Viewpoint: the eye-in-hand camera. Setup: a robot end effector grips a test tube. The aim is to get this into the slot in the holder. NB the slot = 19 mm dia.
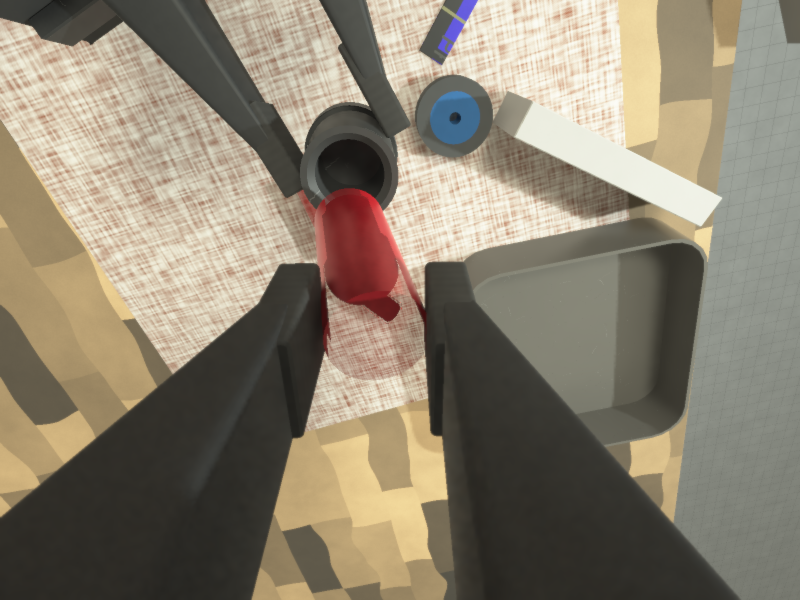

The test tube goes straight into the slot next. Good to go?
No. Swing the test tube's rear end 6 degrees left, pivoting on its tip. Move the test tube 1 mm left and 10 mm to the near side. Then slide it straight in.
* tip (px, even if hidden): [349, 220]
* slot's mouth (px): [349, 176]
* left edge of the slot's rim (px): [314, 173]
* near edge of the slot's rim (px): [352, 140]
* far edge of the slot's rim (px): [347, 210]
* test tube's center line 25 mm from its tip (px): [359, 261]
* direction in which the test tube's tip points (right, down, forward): [-0.20, -0.49, 0.85]
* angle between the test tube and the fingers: 11 degrees
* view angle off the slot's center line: 15 degrees
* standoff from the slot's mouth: 7 mm
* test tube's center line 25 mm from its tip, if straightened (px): [346, 259]
